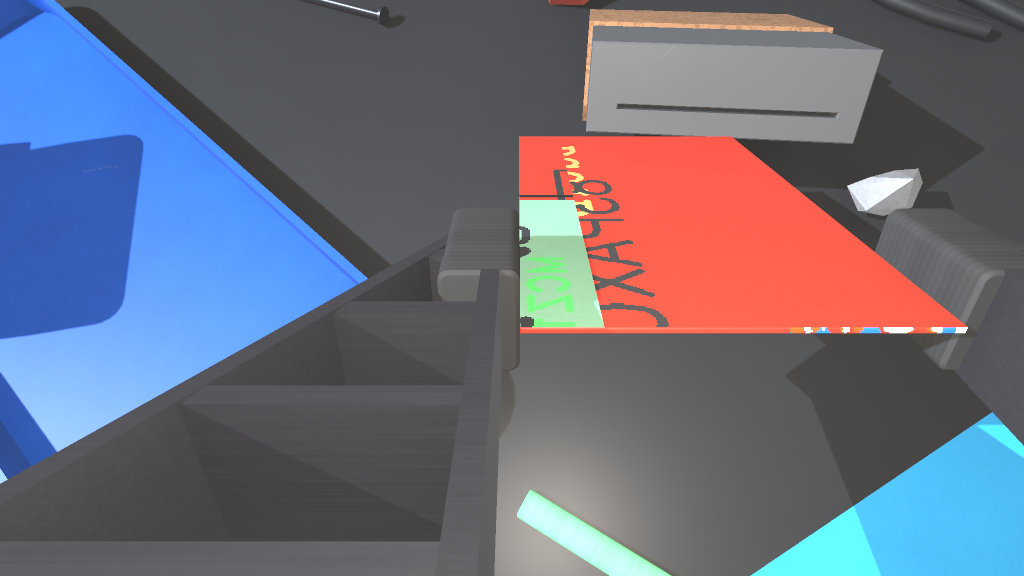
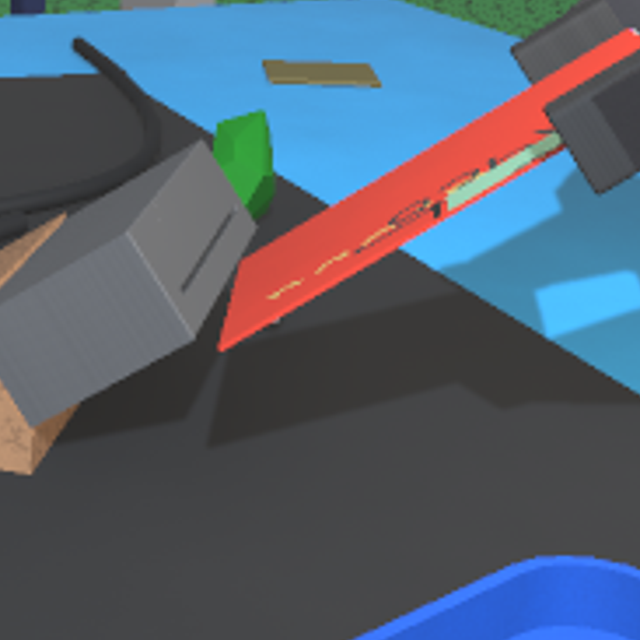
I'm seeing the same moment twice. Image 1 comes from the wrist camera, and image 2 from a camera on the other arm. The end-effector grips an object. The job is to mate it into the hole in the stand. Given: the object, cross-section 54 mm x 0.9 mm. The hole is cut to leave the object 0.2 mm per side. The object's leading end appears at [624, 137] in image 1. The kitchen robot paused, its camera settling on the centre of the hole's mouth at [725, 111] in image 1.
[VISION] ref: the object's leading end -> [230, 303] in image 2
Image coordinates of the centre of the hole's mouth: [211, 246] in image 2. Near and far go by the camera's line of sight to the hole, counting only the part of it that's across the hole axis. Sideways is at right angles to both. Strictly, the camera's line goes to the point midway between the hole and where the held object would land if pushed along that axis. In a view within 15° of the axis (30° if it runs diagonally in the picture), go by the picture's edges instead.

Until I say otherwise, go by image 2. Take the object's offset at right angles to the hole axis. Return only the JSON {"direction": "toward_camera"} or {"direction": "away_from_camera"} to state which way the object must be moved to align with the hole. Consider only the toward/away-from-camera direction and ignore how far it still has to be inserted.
{"direction": "away_from_camera"}

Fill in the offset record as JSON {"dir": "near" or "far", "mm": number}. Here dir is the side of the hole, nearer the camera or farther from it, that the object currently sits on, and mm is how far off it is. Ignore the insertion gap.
{"dir": "near", "mm": 23}

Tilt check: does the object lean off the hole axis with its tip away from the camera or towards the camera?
towards

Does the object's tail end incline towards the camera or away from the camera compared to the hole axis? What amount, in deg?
away, 6 degrees

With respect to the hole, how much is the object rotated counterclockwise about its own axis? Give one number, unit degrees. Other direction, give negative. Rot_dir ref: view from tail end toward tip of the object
+1

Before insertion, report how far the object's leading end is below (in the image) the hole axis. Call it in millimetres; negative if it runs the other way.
+11

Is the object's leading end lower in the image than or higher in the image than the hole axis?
lower

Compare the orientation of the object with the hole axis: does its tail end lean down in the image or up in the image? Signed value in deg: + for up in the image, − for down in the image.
+2

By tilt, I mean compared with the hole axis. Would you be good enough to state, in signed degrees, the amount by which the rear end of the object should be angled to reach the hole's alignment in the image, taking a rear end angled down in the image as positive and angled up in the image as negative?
+2°
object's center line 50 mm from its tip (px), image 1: [671, 214]
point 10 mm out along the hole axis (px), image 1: [734, 121]
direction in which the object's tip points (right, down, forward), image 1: [0.00, -0.50, 0.87]
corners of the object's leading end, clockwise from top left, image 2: [239, 263], [241, 267], [220, 349], [217, 345]
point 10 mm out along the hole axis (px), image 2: [254, 222]
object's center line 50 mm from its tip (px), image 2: [471, 159]
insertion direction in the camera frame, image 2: [-0.81, 0.50, 0.32]
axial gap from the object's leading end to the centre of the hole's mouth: 6 mm
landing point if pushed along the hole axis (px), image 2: [204, 317]
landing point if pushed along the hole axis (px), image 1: [623, 131]

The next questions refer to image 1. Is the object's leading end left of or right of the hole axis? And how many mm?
left, 24 mm
